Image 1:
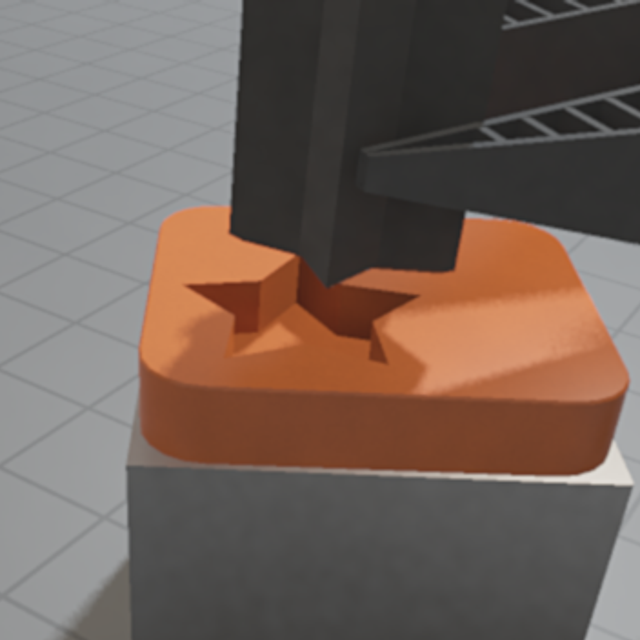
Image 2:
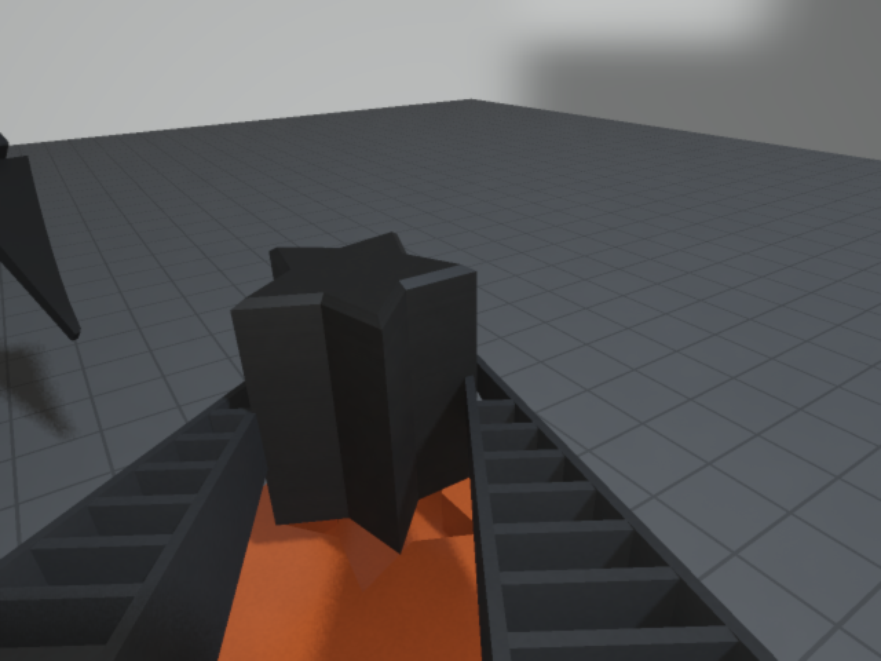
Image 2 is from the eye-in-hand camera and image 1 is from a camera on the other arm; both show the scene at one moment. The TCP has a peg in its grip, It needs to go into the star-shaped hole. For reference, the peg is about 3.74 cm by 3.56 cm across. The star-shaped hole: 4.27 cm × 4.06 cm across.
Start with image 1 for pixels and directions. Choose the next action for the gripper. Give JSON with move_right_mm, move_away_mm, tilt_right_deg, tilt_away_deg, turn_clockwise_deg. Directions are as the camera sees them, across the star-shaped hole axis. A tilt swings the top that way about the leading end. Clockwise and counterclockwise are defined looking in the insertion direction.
{"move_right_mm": -6.1, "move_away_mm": -2.4, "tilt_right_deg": -1, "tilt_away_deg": 0, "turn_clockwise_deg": 23}
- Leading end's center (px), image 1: (345, 244)
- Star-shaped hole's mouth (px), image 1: (303, 308)
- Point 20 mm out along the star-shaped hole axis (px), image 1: (312, 196)
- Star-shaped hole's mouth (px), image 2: (384, 502)
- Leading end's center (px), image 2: (373, 482)
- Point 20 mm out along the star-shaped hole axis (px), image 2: (377, 424)
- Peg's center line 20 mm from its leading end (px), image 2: (364, 395)
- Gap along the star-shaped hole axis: 11.2 mm
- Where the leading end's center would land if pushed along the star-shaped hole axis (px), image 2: (377, 526)
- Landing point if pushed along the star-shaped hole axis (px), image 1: (339, 304)
